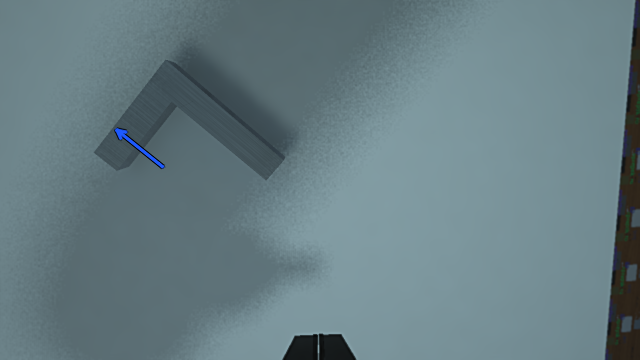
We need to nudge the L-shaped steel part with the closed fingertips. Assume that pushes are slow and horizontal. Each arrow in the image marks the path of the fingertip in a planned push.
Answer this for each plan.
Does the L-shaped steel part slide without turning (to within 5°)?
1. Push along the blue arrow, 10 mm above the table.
No.
